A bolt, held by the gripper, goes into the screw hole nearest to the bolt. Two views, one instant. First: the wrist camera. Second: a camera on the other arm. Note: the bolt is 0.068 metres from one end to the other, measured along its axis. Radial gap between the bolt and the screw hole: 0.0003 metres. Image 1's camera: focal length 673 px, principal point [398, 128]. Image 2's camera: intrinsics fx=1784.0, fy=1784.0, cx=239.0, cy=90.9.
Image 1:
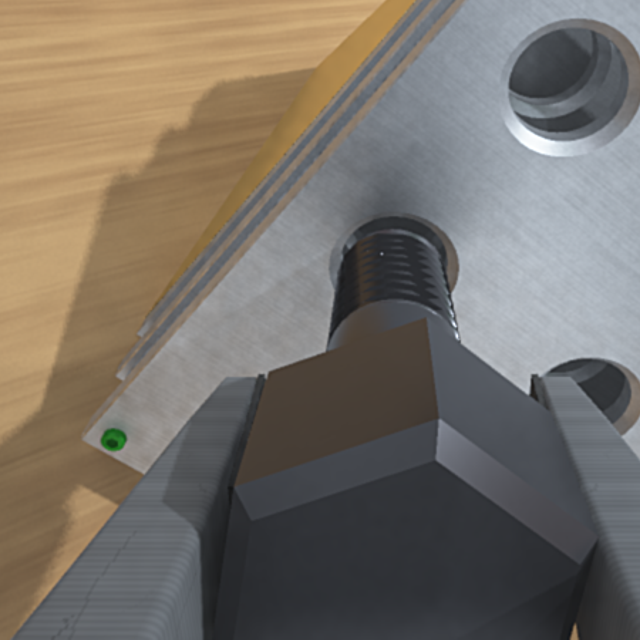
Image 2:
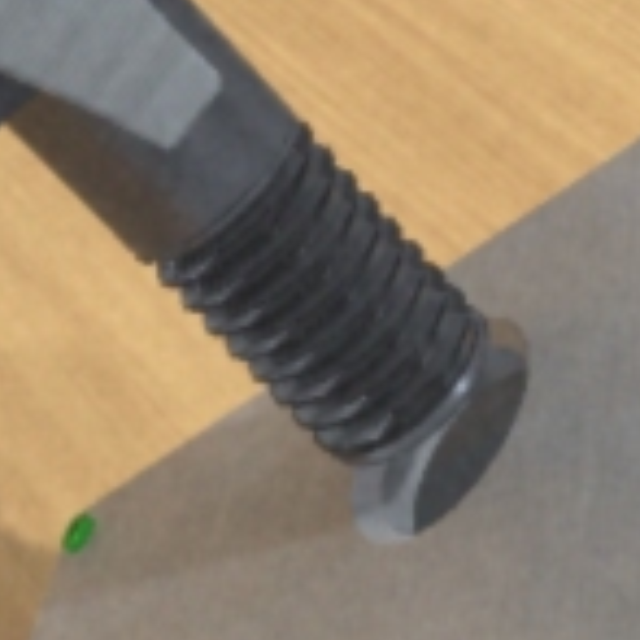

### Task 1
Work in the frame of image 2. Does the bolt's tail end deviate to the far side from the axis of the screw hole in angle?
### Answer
No
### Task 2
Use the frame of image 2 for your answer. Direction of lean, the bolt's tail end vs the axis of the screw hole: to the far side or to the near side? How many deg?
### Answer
Near side, 2 degrees
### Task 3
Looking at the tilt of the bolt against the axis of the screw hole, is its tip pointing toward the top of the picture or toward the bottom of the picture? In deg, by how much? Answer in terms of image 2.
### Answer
Down, 10 degrees
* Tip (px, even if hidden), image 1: [392, 276]
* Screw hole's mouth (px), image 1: [394, 269]
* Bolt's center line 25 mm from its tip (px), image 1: [394, 350]
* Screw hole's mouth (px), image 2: [437, 427]
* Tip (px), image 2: [411, 390]
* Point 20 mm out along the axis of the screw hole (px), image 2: [276, 311]
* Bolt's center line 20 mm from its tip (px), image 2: [274, 246]
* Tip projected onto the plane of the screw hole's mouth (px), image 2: [444, 415]
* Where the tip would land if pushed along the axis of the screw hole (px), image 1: [392, 263]
